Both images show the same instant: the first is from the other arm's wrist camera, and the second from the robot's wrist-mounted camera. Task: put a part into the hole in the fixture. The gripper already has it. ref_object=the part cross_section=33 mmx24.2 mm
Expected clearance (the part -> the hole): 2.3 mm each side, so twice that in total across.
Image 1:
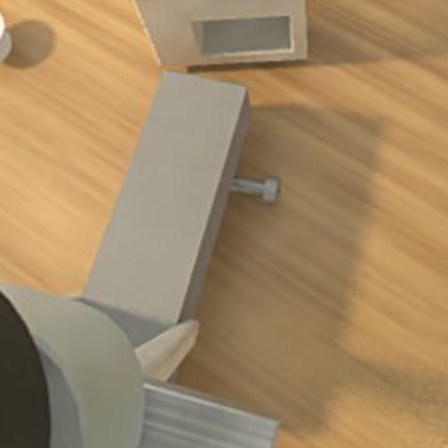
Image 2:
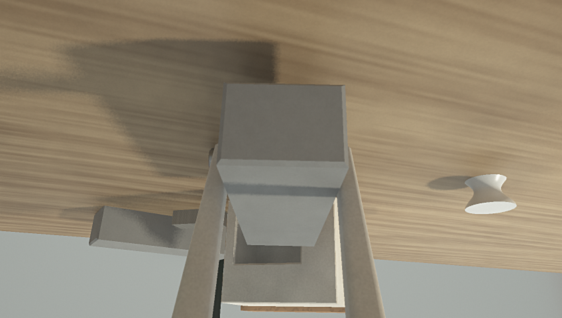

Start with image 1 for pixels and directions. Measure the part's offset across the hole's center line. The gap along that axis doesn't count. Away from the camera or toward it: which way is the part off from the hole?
away
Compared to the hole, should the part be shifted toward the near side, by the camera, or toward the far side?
Toward the near side, 4.3 mm.
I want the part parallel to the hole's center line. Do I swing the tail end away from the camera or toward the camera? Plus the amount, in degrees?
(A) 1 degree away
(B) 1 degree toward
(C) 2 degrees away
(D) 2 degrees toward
D
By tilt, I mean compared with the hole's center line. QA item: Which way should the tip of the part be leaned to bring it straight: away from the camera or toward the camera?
The tip should be leaned 2° away from the camera.
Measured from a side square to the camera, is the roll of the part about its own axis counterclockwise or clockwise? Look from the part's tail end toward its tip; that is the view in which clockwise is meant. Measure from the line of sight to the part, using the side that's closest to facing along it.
counterclockwise
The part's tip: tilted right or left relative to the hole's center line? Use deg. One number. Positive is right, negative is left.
16
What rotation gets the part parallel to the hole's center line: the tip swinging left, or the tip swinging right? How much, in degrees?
left, 16 degrees
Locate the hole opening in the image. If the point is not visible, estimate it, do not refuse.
x=244, y=37
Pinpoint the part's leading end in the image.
x=210, y=88
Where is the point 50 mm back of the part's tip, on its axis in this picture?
x=169, y=214
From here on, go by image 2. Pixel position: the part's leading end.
x=281, y=222
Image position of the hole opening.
x=267, y=236
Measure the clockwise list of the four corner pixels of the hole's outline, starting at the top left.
x=237, y=213, x=300, y=209, x=299, y=262, x=234, y=263
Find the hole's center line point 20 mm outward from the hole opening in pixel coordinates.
x=255, y=228
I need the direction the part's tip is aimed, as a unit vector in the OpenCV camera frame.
[0.00, 0.38, 0.92]
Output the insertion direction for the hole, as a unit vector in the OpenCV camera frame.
[0.27, 0.37, 0.89]
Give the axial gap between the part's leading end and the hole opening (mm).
20.5 mm
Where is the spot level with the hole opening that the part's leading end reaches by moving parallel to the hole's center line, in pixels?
x=291, y=230
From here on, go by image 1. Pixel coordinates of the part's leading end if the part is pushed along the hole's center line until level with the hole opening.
x=210, y=42
